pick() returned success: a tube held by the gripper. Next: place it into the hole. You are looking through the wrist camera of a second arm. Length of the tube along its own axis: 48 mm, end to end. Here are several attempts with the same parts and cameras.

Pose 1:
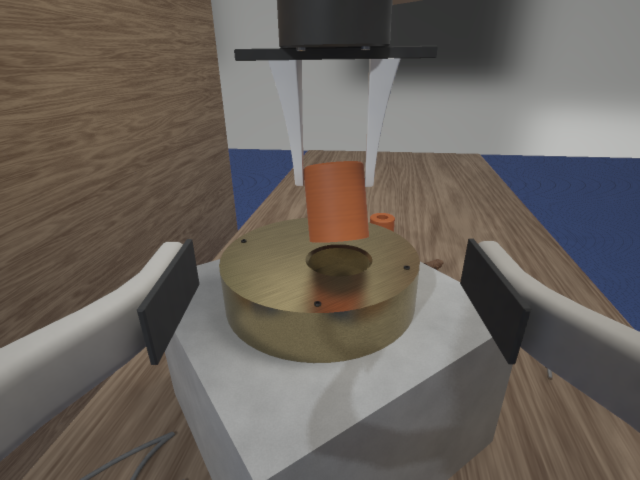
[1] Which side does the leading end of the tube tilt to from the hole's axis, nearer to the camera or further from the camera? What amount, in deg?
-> nearer, 20°
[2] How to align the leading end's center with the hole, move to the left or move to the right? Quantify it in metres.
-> 0.000 m
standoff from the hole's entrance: 0.014 m

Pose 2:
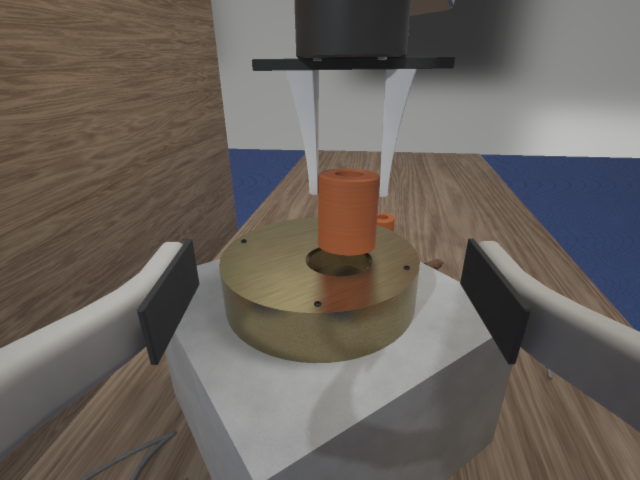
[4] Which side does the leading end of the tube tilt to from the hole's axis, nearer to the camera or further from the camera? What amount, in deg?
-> nearer, 5°
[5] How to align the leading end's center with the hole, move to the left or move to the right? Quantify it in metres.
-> left, 0.005 m
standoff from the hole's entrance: 0.007 m

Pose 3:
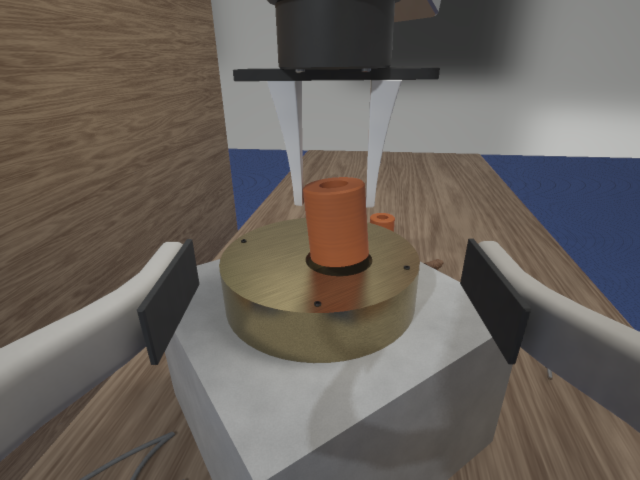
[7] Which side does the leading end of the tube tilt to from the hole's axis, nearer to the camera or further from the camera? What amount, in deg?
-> nearer, 3°
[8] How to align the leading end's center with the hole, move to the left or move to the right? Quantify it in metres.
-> left, 0.001 m
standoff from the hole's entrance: 0.002 m

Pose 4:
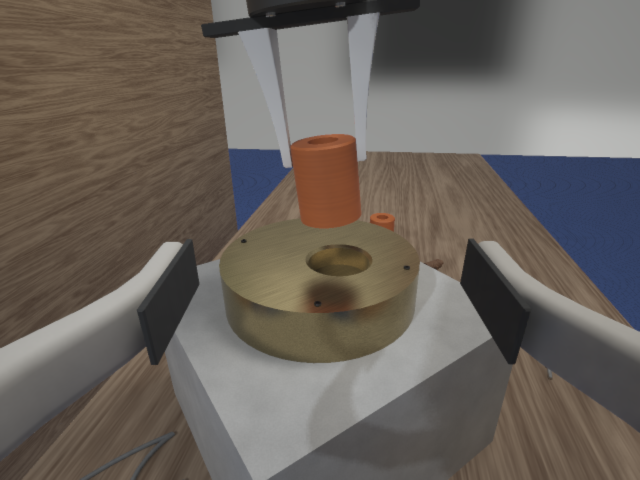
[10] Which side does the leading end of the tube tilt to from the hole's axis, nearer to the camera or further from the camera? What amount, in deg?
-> 0°
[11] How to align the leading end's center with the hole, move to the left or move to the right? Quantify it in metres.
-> right, 0.005 m
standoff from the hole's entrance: 0.030 m

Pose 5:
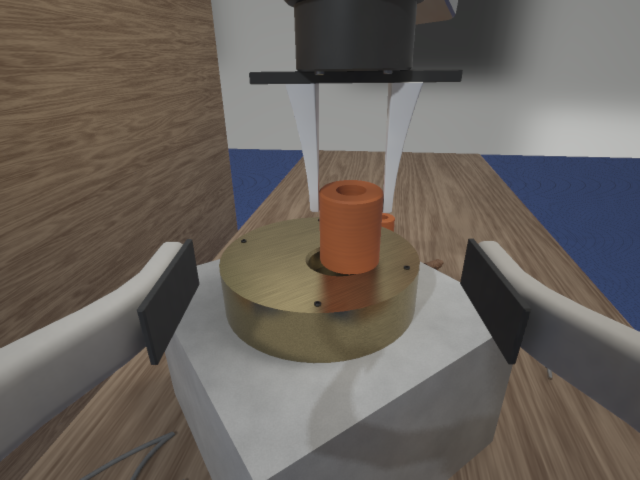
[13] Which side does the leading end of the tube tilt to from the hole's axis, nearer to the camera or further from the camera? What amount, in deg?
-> further, 3°
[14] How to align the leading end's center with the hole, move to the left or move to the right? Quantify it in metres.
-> left, 0.007 m
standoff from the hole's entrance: 0.001 m

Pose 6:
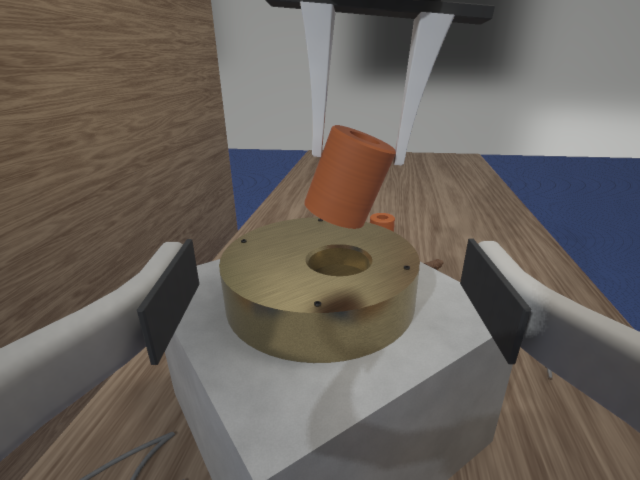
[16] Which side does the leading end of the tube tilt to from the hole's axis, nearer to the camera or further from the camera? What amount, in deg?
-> nearer, 1°
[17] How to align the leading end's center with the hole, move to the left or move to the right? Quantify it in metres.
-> right, 0.003 m
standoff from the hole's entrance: 0.036 m

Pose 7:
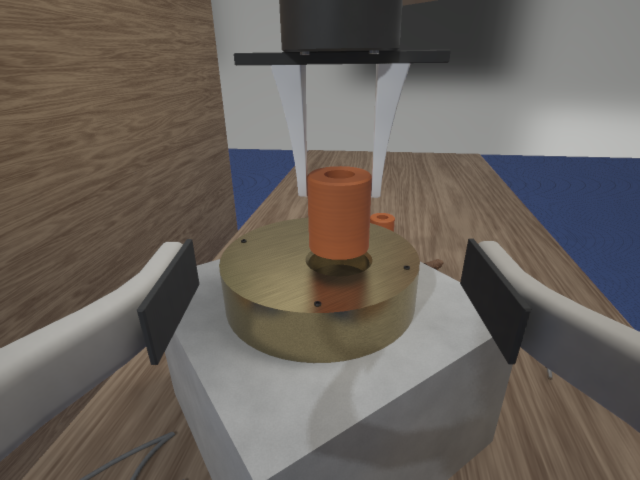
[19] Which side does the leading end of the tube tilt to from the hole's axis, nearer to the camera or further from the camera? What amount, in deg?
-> 0°
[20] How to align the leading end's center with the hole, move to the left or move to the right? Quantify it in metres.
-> 0.000 m
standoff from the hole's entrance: 0.010 m

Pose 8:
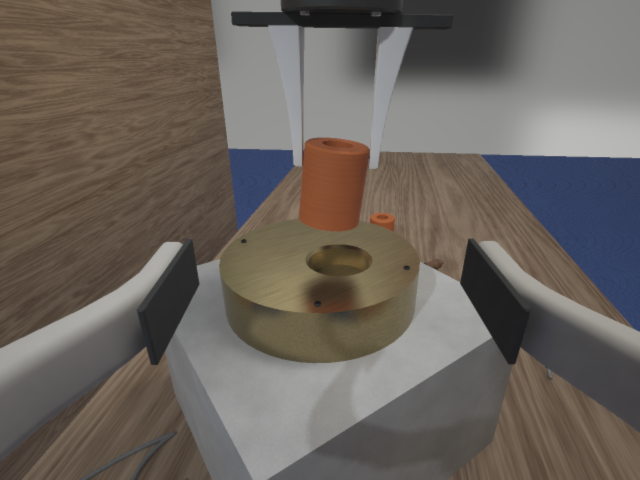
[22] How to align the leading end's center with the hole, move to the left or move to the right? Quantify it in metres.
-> right, 0.007 m
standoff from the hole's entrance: 0.028 m
